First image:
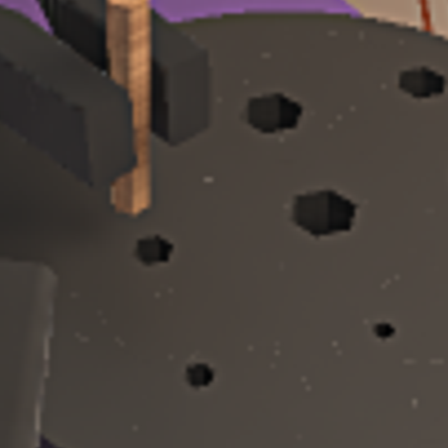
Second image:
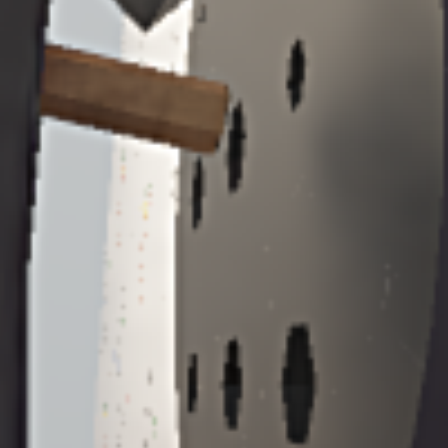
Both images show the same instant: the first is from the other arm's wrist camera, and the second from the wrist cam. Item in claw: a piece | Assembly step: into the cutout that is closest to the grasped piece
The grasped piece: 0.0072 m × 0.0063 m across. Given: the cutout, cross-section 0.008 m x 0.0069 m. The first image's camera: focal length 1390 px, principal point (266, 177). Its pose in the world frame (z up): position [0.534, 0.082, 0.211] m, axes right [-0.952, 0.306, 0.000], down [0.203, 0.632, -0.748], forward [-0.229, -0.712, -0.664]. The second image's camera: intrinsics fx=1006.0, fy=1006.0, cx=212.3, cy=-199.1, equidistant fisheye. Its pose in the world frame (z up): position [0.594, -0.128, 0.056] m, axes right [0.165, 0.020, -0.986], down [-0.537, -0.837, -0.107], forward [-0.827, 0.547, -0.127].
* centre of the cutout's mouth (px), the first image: (152, 250)
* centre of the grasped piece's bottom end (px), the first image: (130, 200)
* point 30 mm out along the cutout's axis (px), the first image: (142, 123)
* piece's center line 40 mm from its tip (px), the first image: (127, 43)
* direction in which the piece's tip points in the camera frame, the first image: [-0.06, 0.64, 0.77]
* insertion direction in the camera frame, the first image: [0.00, 0.75, 0.66]
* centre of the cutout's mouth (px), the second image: (296, 74)
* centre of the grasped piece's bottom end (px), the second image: (222, 120)
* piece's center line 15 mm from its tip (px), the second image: (69, 84)
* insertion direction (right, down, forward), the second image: [0.99, 0.11, 0.13]
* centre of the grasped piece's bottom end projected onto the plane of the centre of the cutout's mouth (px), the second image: (302, 124)
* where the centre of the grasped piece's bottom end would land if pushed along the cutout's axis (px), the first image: (133, 231)
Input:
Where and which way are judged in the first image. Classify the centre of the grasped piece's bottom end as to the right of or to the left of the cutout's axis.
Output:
left
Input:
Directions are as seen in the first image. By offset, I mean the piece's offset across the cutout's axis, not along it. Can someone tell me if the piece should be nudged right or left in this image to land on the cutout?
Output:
It should be nudged right.
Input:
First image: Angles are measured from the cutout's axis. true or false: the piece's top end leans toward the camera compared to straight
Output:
true
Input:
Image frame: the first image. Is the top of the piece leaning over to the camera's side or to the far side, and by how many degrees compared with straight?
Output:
To the camera's side, 9 degrees.
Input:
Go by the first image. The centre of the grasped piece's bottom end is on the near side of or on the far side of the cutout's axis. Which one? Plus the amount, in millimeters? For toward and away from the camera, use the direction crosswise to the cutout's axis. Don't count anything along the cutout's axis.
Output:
far side, 5 mm
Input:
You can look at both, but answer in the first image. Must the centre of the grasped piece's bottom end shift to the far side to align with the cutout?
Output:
no
